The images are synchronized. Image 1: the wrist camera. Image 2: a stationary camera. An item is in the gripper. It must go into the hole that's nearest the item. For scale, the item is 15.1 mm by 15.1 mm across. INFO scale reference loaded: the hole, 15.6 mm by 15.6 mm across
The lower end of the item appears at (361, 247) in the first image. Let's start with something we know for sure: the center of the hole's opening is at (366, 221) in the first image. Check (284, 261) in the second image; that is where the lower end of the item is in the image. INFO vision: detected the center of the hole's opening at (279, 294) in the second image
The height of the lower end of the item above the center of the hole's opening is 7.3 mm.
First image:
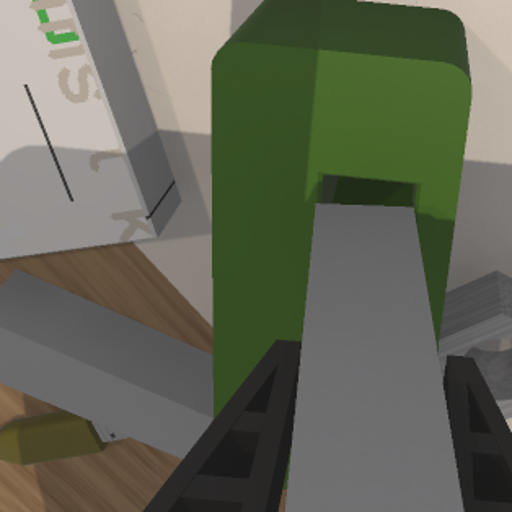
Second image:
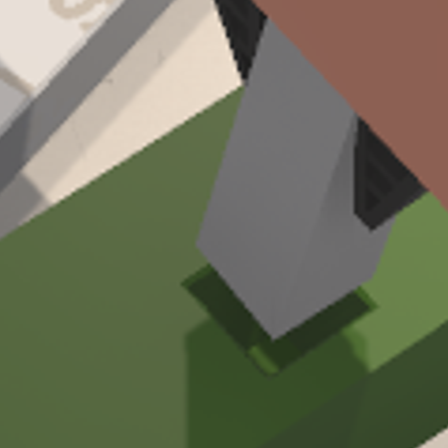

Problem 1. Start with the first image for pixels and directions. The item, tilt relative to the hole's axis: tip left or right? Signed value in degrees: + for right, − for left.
-7
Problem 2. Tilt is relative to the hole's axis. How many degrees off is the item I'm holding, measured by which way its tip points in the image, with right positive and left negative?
-7°
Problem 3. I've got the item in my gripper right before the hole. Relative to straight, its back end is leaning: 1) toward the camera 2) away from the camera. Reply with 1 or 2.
1
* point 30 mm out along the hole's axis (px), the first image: (341, 362)
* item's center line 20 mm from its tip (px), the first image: (363, 339)
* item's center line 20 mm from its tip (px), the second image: (312, 179)
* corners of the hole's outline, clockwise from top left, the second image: (187, 283), (289, 217), (371, 306), (269, 373)
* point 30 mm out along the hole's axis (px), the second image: (292, 157)
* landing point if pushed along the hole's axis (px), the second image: (281, 293)
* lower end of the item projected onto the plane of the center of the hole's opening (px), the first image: (366, 220)
